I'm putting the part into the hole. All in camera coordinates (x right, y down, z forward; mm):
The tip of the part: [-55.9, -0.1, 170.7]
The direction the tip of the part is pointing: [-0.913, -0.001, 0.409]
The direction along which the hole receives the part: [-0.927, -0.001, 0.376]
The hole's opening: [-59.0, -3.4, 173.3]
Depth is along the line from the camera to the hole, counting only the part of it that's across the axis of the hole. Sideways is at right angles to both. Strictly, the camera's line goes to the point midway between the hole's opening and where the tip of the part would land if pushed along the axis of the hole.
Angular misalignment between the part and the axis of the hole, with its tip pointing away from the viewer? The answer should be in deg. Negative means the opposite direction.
2
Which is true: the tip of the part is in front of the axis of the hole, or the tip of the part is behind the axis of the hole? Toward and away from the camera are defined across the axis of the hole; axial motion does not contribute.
in front
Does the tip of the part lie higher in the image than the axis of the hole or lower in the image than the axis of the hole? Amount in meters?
lower, 0.0033 m
